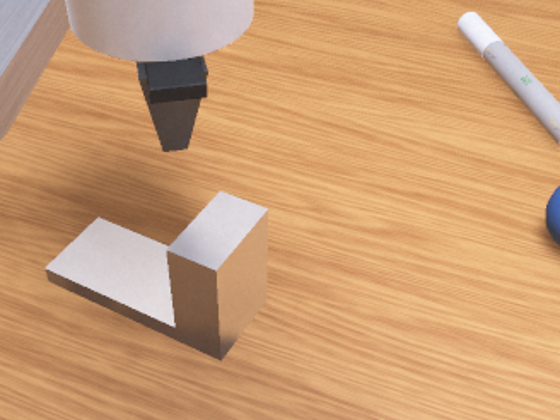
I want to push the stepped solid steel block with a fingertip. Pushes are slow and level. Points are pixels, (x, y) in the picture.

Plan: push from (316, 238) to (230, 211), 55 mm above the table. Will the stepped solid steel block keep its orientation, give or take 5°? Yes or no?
No
